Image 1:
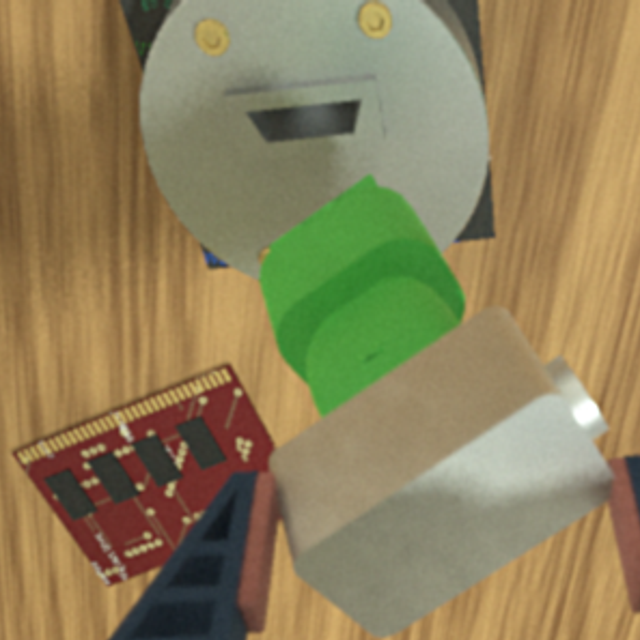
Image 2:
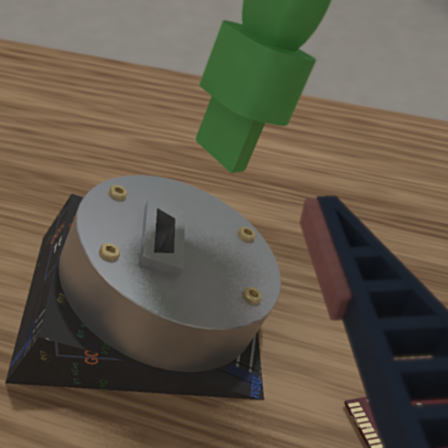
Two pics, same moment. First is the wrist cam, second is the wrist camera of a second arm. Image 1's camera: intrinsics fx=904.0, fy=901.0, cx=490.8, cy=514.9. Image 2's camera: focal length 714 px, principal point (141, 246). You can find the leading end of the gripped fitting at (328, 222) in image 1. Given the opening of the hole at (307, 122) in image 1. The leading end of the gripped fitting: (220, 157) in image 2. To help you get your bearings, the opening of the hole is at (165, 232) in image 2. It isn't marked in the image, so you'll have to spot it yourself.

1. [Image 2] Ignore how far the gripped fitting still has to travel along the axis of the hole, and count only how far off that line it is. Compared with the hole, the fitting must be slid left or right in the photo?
Left
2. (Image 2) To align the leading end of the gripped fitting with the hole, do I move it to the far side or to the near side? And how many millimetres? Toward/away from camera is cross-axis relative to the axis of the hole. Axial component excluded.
near side, 5.7 mm
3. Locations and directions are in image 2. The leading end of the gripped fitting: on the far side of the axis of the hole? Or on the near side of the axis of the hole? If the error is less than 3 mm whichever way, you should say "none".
far side
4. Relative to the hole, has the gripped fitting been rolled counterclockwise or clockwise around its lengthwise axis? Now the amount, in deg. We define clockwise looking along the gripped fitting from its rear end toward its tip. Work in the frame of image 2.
counterclockwise, 24 degrees
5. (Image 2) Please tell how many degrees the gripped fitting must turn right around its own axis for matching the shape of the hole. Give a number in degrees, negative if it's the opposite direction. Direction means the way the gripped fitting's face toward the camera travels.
-24
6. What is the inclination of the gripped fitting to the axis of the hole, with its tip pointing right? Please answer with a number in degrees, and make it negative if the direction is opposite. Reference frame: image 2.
+5
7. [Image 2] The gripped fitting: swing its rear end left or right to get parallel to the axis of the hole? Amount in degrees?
right, 5 degrees
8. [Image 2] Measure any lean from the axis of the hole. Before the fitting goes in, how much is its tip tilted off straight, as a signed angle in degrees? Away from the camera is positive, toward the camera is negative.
-12°
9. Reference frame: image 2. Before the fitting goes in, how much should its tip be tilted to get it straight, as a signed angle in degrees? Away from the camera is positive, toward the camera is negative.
+12°
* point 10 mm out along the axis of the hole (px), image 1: (304, 142)
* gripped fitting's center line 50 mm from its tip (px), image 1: (391, 364)
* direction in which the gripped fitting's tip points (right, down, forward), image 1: [-0.31, -0.66, 0.69]
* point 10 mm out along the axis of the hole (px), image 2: (176, 209)
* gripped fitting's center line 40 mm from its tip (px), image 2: (271, 32)
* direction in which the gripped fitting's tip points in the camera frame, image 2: [-0.31, 0.84, 0.43]
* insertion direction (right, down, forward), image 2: [-0.34, 0.71, 0.62]
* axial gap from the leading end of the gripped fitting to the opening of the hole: 31.0 mm
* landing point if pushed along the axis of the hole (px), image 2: (183, 230)
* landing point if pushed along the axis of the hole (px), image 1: (333, 150)
